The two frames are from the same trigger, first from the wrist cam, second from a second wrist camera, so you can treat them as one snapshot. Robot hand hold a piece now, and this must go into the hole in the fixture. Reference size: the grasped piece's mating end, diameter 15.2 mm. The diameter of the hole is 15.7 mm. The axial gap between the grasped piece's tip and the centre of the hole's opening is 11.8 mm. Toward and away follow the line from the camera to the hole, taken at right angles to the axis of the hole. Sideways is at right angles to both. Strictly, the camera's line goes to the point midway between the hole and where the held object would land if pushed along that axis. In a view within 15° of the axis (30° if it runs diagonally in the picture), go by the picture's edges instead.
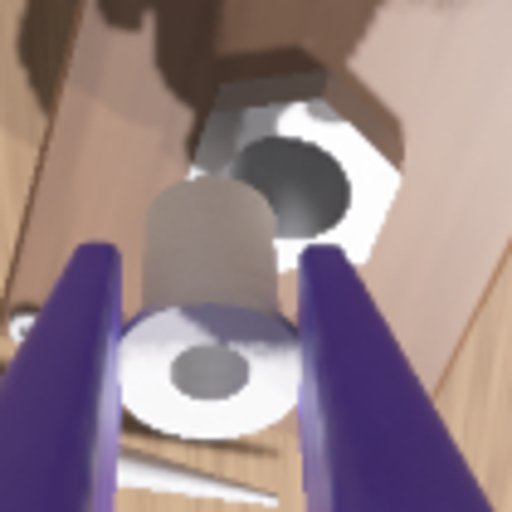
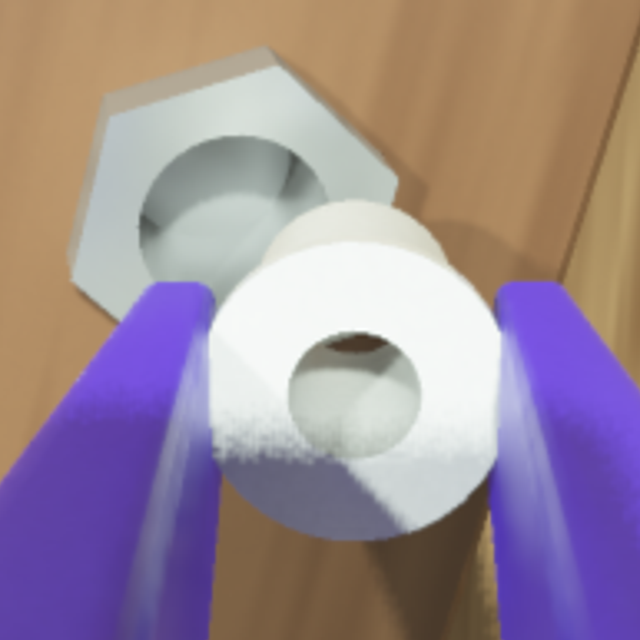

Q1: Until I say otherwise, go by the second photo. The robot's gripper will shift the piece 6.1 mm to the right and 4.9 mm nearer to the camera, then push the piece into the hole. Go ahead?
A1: No. That move goes the wrong way. Tilt the piece's back end 8 degrees to the right and 9 degrees further from the camera, pivoting on its tip. Shift the piece 6.1 mm to the left and 4.9 mm nearer to the camera. Then push it straight in.
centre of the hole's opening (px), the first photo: [288, 189]
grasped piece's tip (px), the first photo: [209, 226]
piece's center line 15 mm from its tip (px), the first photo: [209, 317]
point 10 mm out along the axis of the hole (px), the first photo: [276, 238]
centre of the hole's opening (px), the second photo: [236, 229]
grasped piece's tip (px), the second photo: [354, 298]
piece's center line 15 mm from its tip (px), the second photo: [354, 357]
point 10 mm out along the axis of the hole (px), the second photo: [253, 271]
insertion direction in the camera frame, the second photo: [-0.18, -0.39, 0.90]
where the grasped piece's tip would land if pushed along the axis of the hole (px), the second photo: [328, 248]
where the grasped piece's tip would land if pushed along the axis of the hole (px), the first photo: [227, 168]

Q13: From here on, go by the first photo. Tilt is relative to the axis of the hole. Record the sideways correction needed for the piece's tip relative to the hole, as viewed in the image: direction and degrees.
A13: Right, 11°
